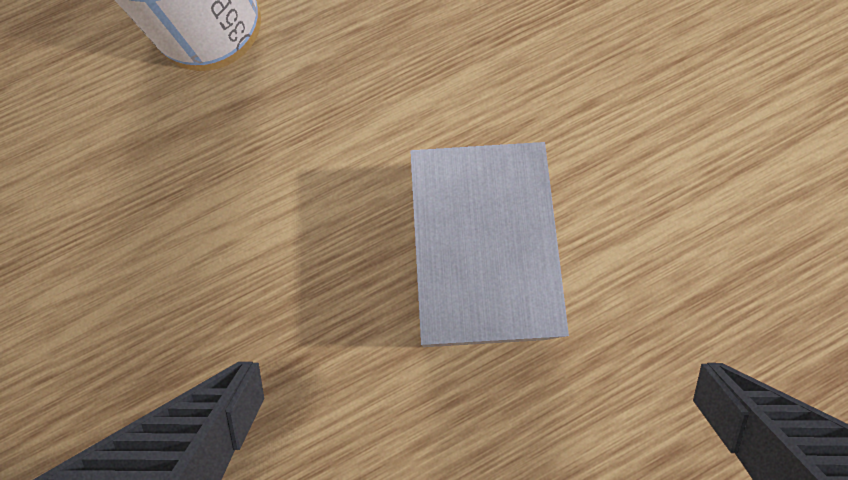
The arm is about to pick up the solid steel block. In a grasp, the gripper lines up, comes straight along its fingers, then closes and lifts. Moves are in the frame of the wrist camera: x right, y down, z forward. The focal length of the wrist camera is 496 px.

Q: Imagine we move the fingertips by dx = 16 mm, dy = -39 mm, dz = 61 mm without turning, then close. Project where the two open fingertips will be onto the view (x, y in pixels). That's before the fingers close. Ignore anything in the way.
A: (359, 227) and (647, 226)

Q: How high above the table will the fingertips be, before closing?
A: 37 mm

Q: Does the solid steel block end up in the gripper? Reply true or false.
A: true

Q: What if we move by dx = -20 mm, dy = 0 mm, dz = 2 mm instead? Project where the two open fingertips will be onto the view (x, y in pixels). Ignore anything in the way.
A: (185, 377) and (609, 378)

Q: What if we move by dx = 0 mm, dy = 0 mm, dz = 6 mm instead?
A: (269, 373) and (683, 375)
